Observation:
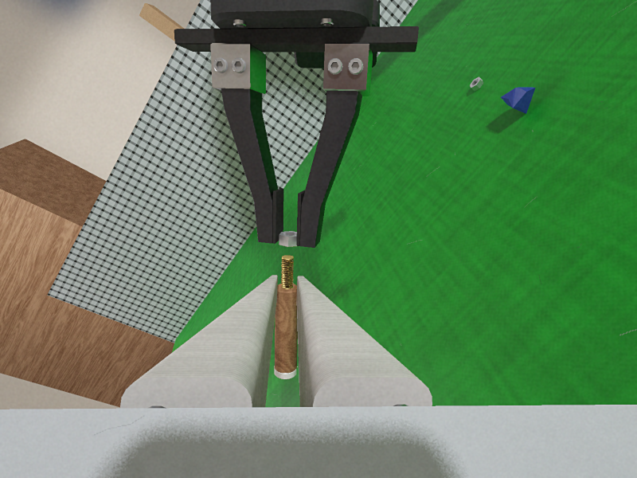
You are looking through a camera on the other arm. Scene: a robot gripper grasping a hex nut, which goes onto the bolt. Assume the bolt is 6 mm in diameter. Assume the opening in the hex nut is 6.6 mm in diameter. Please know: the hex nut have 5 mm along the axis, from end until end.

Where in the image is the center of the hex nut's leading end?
[290, 244]

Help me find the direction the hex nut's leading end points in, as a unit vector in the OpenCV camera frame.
[-0.04, 0.96, 0.27]

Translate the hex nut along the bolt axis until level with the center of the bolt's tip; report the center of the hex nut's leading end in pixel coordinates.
[289, 256]

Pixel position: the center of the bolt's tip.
[287, 256]

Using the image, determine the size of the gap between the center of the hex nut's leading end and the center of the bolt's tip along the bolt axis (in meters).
0.0061

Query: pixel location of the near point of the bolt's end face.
[287, 258]

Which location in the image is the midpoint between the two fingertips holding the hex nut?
[289, 241]

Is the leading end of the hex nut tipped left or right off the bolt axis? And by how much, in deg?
0°

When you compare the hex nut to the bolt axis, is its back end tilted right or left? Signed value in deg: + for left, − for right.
0
